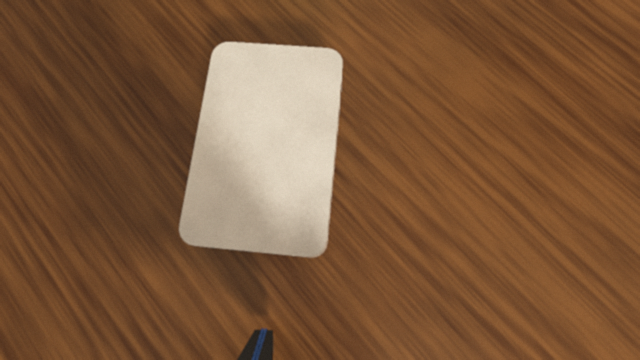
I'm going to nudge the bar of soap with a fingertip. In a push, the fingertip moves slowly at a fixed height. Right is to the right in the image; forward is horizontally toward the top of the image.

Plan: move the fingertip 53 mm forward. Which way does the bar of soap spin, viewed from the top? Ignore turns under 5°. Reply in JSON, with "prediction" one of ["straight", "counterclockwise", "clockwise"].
{"prediction": "straight"}
